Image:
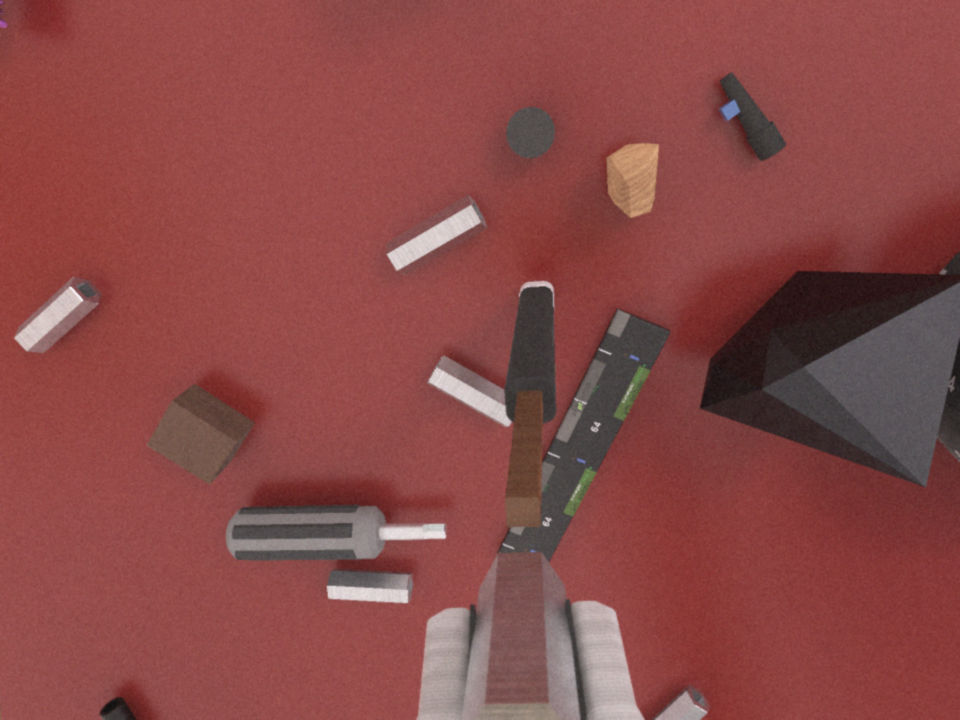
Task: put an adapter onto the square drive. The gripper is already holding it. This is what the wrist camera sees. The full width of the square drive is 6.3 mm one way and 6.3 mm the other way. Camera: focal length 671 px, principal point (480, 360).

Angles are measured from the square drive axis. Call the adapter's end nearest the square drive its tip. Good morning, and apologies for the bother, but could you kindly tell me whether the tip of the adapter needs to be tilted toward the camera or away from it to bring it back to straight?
Toward

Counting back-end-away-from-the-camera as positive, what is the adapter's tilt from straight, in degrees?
-10 degrees

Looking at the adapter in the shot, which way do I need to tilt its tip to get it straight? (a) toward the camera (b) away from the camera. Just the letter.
a

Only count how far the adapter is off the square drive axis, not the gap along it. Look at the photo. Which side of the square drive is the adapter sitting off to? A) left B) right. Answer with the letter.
B

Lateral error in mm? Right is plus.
0.6 mm

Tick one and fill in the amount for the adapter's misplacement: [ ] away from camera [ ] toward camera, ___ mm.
Away from camera, 7.5 mm

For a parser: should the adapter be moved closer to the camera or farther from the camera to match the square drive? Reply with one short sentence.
It should be moved closer to the camera.

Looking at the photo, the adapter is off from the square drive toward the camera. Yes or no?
No
